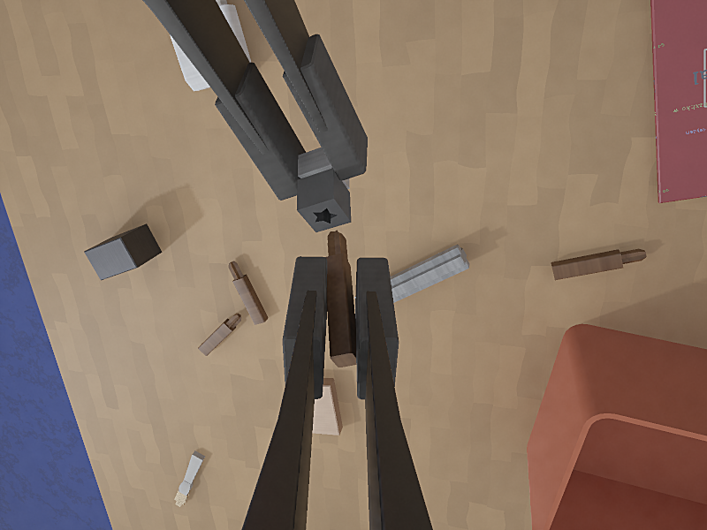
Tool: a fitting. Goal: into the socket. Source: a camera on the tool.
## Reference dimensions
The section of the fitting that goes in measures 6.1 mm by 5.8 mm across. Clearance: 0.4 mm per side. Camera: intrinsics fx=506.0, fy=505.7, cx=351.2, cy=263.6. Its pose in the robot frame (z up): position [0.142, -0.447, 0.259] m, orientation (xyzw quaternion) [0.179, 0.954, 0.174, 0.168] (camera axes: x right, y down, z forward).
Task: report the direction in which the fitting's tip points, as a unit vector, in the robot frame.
[0.05, -0.61, -0.79]
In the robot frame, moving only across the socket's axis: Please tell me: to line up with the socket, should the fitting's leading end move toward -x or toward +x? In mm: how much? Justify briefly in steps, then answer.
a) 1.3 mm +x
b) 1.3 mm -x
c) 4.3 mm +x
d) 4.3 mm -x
Move to the right ≈ -3.2 mm, along [-0.87, 0.39, -0.30]
Move further from the camera ≈ -8.1 mm, along [0.50, 0.69, -0.53]
x: -3.2 × -0.87 + -8.1 × 0.5 = -1.3 mm
Final answer: b
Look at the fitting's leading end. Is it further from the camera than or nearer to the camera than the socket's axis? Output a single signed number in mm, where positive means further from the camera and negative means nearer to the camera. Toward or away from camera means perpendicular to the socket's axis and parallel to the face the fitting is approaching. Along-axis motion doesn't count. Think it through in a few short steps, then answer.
Tip at [335, 233], socket at [324, 216]
Gap along the axis ≈ 0.5 mm
Pushed straight in, it lands at [335, 232]
Its miss has a component of 15.9 px further from the camera
Scale that way ≈ 1.96 px/mm
Offset = 15.9 / 1.96 = 8.1 mm
Final answer: 8.1
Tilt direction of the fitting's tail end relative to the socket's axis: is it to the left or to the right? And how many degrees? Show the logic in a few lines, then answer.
Tip at [335, 233]
30 mm back along its center line: [341, 318]
If it were straight, that would be at [337, 319]
The difference has a component of 4.3 px to the right
At about 3.54 px/mm, that's 4.3 / 3.54 = 1.2 mm
Its tail end leans asin(1.2 / 30) = 2° that way, so its tip points to the left
Final answer: right, 2°
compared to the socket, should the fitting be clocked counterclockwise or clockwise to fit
counterclockwise
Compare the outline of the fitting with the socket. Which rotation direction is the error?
Clockwise
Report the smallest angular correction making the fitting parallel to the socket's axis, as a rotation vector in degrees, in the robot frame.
[0, 2, -2]
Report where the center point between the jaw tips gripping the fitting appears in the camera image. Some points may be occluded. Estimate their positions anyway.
[341, 285]
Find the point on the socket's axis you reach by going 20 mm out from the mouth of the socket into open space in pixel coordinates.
[325, 272]
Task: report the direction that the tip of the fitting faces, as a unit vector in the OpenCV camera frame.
[-0.08, -0.83, 0.55]
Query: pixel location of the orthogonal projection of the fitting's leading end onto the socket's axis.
[324, 217]
